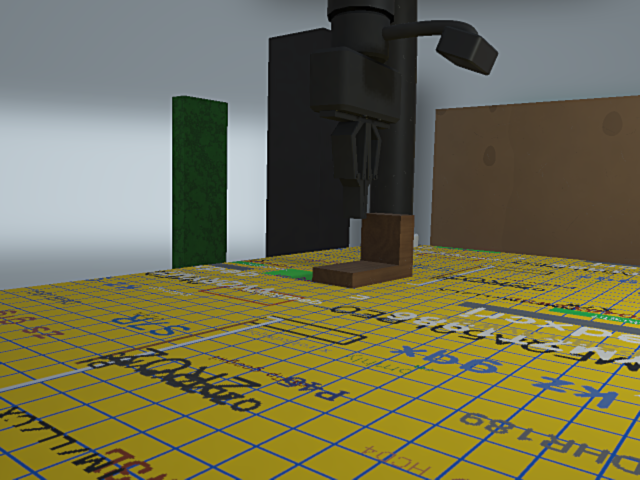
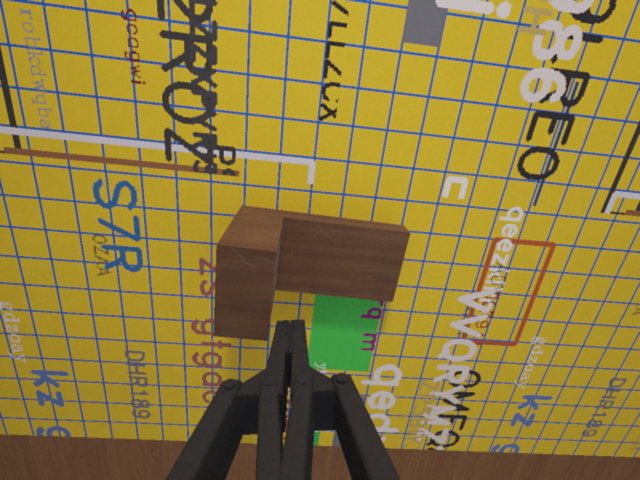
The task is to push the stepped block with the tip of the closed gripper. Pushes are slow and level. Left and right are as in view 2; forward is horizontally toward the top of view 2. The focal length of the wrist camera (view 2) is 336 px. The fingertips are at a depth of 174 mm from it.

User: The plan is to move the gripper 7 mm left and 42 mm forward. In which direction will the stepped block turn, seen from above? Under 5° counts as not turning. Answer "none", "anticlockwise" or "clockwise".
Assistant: none

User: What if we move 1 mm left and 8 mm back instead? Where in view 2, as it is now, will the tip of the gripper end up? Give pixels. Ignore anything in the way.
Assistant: (290, 348)

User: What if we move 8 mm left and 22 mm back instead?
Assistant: (278, 370)

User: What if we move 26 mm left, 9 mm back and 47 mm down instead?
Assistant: (254, 303)

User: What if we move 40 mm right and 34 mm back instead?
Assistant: (364, 384)

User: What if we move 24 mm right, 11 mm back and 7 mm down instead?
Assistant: (336, 343)

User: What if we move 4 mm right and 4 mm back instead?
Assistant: (300, 342)

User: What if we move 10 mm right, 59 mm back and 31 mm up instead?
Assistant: (313, 473)
